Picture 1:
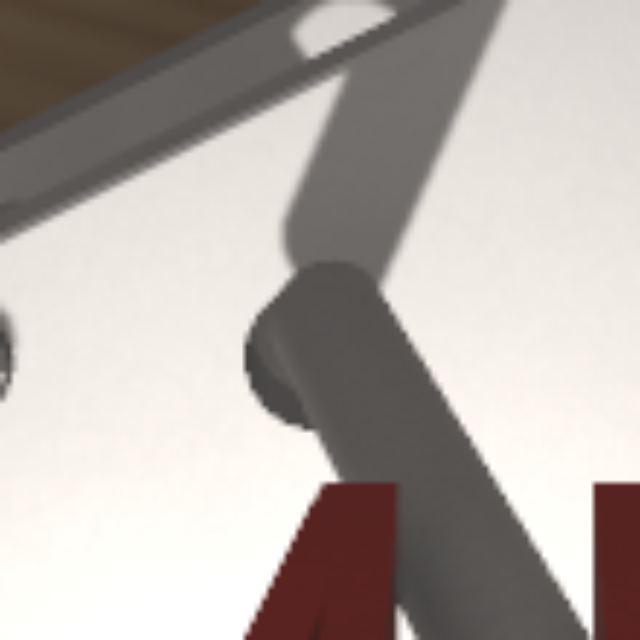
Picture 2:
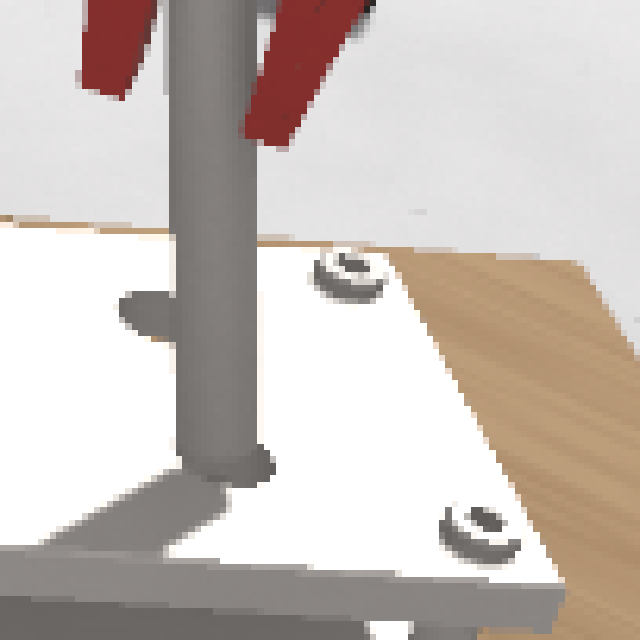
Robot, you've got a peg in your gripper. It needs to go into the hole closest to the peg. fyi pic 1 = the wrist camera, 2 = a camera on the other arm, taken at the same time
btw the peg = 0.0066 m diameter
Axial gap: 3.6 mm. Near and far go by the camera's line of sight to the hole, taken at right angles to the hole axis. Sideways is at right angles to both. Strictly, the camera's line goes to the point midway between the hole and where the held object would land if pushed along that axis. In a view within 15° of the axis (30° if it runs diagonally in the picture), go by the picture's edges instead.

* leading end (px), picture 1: [327, 319]
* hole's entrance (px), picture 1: [318, 356]
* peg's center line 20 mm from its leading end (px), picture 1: [411, 473]
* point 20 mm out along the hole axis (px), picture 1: [292, 523]
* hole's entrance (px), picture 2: [224, 455]
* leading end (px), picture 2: [217, 439]
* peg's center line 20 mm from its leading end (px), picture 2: [214, 216]
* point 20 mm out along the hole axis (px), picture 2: [290, 249]
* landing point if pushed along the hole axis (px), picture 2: [206, 475]
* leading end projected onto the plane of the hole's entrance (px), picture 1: [331, 294]

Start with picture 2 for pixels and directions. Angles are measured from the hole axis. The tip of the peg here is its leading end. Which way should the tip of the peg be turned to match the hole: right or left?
Left

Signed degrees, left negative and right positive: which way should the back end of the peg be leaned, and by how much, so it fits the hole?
+15°

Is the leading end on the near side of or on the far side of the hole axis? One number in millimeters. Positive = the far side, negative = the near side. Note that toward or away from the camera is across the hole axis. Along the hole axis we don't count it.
-3.6

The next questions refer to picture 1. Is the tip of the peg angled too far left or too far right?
Too far left

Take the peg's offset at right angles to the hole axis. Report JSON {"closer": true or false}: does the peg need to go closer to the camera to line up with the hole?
{"closer": false}
